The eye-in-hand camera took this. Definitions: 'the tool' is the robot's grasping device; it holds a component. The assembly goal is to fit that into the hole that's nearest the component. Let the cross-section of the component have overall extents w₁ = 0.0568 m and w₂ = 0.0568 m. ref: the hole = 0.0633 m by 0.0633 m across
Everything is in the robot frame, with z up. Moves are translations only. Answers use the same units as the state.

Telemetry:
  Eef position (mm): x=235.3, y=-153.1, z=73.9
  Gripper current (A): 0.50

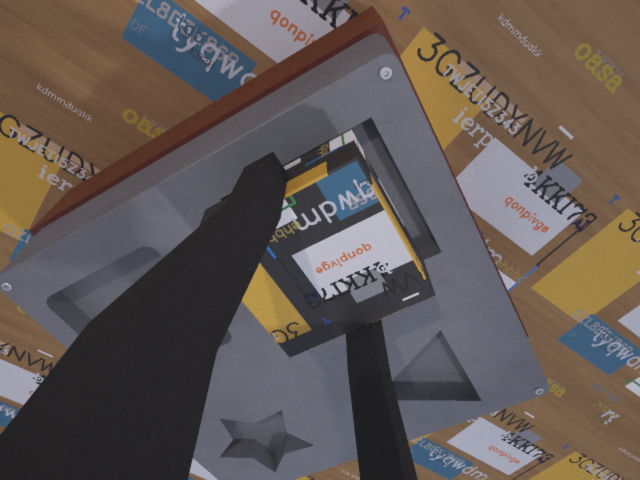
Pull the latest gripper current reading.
0.50 A
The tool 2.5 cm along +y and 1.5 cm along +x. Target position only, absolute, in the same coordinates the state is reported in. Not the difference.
x=250.3, y=-128.1, z=73.9
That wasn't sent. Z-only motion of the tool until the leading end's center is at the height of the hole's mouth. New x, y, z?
x=235.3, y=-153.1, z=60.2
